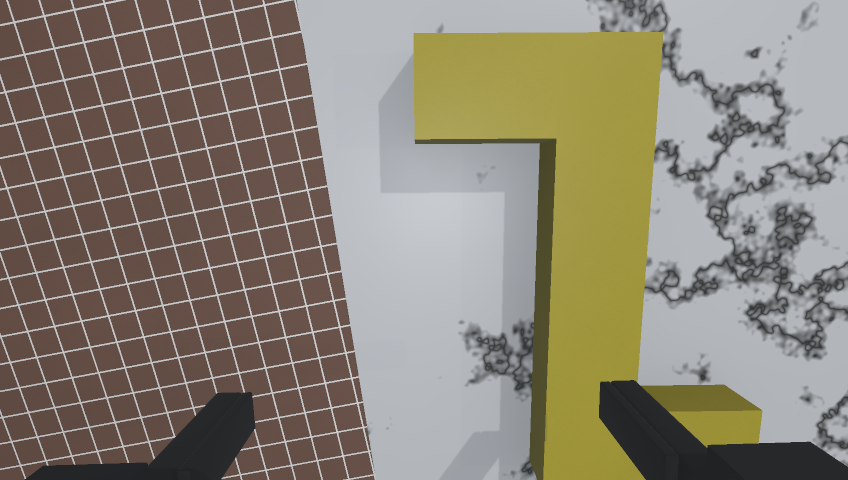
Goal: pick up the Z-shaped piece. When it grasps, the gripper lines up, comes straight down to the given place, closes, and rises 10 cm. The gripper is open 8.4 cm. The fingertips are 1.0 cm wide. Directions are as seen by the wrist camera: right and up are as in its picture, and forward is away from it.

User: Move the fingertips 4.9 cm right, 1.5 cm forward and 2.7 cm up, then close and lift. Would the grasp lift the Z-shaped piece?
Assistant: No

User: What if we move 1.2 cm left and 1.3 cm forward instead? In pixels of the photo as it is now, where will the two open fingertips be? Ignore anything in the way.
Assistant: (231, 390) and (537, 381)

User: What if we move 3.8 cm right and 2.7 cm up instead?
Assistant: (411, 297) and (754, 287)

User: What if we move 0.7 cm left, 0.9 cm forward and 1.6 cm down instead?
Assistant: (240, 456) and (556, 446)

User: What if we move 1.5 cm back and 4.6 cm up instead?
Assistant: (224, 217) and (629, 206)
